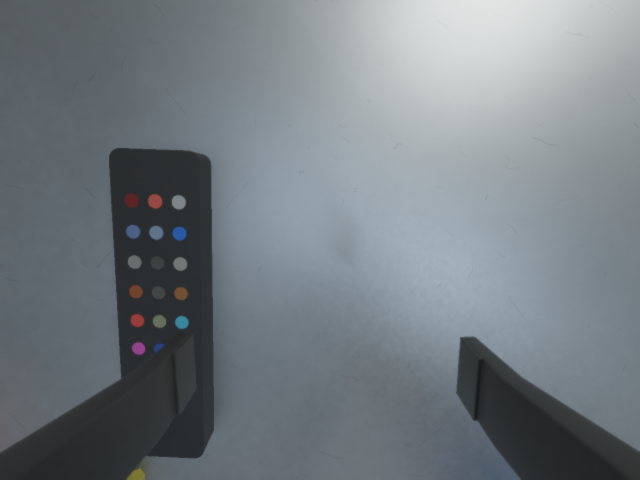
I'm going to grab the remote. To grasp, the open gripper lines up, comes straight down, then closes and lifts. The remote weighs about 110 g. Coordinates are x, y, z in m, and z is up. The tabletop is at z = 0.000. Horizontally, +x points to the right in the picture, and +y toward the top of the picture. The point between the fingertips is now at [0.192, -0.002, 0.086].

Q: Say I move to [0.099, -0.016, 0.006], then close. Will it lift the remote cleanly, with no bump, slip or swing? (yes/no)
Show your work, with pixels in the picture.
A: Open fingertips: [88, 312] and [238, 313]
Their height above the table: 0.006 m
Way in: clear.
The fingers overlap it by 0.013 m from their tips.
Width at the pads: 0.045 m
Once gripped, the pads press on it head-on.
Weight: about 110 g
Center of mass: [167, 308], 0.004 m horizontally from the middle of where it's gripped
The pads can hold that.
Answer: yes
